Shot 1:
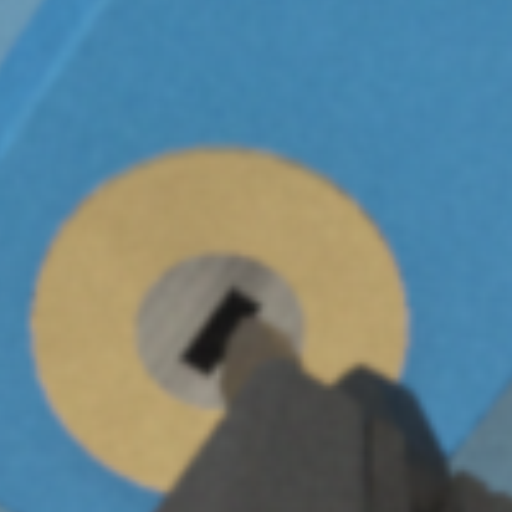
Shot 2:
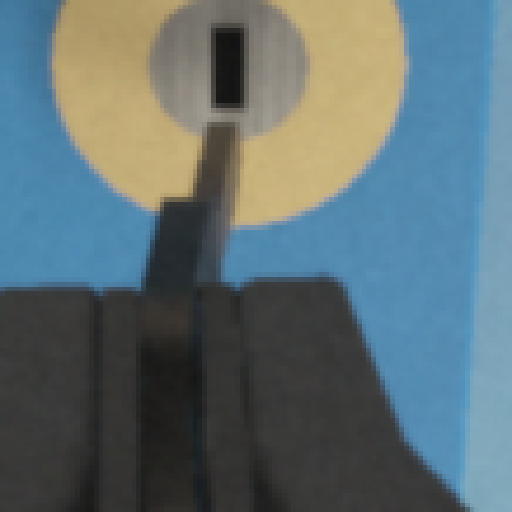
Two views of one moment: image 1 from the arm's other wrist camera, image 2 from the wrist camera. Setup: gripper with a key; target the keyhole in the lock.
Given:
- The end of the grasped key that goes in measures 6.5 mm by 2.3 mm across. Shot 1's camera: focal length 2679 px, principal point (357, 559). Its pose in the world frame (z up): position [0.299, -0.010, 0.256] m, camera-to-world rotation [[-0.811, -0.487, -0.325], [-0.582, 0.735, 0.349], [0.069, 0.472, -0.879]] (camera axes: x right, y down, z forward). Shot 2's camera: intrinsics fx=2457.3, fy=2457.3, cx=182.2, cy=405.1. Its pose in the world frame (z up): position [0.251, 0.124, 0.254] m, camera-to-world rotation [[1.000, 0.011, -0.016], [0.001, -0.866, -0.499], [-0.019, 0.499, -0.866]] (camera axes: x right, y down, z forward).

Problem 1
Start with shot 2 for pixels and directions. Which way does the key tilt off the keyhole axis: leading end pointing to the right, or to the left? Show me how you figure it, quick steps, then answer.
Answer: Leading end at (226, 142)
30 mm back along its center line: (183, 355)
If it were straight, that would be at (225, 330)
The difference has a component of 42.0 px to the left
At about 15.3 px/mm, that's 42.0 / 15.3 = 2.7 mm
Its rear end leans asin(2.7 / 30) = 5° that way, so its leading end points to the right
Final answer: Right

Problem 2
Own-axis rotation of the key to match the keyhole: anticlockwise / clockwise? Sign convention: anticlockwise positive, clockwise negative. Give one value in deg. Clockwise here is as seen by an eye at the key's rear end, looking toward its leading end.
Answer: -2

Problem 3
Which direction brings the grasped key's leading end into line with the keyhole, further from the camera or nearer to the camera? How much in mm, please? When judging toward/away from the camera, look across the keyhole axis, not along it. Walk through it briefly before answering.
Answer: Shot 2: leading end at (226, 142), keyhole at (228, 67)
Shot 1: leading end at (250, 335), keyhole at (220, 332)
Let g be the gap along the axis, d the offset away from shot 2's camera, and s the offset to the right in shot 2
s ≈ -0.1 mm
In shot 2 it looks 5.6 mm out along the axis: 0.38 g + 0.93 d = 5.6
In shot 1 it looks 0.3 mm out along the axis: 0.4 g - 0.73 d - 0.56 s = 0.3
Solving: g = 6.6 mm, d = 3.3 mm
Final answer: 3.3 mm nearer

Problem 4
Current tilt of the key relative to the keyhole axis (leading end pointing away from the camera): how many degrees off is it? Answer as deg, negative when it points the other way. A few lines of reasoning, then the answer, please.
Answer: Leading end at (226, 142)
30 mm back along its center line: (183, 355)
If it were straight, that would be at (225, 330)
The difference has a component of 27.3 px further from the camera
At about 13.45 px/mm, that's 27.3 / 13.45 = 2.0 mm
Its rear end leans asin(2.0 / 30) = 4° that way, so its leading end points nearer to the camera
Final answer: -4
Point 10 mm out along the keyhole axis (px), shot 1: (223, 389)
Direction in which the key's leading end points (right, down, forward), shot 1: [-0.18, -0.46, 0.87]
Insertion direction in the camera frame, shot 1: [-0.07, -0.47, 0.88]
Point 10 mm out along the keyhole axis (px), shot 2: (228, 119)
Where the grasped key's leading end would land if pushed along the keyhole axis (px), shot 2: (227, 107)
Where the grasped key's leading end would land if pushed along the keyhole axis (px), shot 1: (247, 298)
